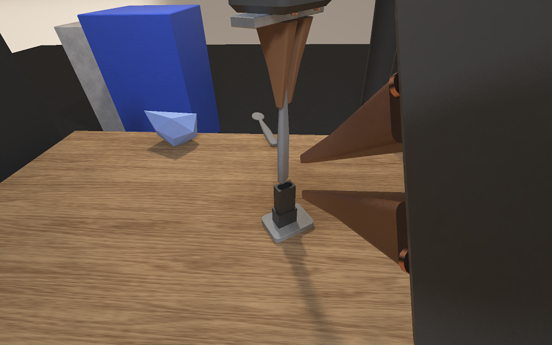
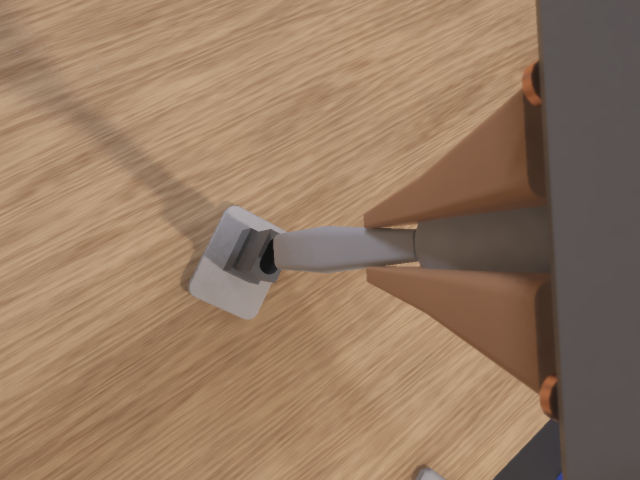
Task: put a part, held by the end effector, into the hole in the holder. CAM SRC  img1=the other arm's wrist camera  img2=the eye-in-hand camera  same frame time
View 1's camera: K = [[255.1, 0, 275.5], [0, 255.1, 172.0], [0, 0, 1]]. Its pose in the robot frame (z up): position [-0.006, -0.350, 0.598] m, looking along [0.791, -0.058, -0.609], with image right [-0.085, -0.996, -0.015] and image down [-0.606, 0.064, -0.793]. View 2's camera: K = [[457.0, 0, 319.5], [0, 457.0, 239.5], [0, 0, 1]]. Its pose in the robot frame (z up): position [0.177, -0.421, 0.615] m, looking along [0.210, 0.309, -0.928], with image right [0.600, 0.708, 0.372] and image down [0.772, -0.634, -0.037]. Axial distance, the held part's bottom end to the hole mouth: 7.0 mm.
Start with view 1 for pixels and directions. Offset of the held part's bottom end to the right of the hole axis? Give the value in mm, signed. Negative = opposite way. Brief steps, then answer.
Leading end at [283, 181], hole at [284, 185]
Gap along the axis ≈ 7.0 mm
Pushed straight in, it lands at [283, 186]
Its miss has a component of 1.6 px left
Scale that way ≈ 0.88 px/mm
Offset = 1.6 / 0.88 = 1.8 mm
Answer: -1.8
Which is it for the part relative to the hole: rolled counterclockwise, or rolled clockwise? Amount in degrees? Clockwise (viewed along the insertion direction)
30° counterclockwise
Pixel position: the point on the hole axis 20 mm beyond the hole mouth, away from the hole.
[284, 171]
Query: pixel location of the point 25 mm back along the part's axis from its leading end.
[283, 163]
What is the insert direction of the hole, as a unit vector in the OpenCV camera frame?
[0.02, 0.79, 0.61]
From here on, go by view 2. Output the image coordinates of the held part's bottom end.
[279, 251]
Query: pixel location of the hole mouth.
[273, 256]
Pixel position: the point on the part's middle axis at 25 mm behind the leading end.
[297, 250]
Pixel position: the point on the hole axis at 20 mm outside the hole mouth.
[286, 255]
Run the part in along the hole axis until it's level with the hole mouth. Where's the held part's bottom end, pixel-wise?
[275, 252]
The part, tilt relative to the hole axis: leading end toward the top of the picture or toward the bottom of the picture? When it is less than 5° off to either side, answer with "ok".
ok
